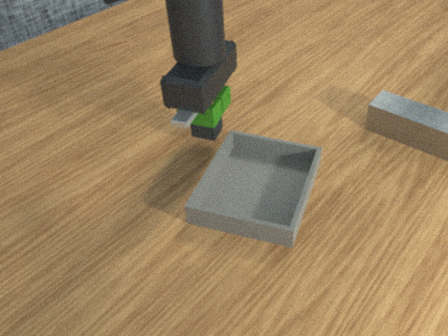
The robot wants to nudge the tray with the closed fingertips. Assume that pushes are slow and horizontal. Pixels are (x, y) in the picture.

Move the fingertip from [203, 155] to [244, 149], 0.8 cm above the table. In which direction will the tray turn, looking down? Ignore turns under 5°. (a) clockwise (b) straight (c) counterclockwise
a
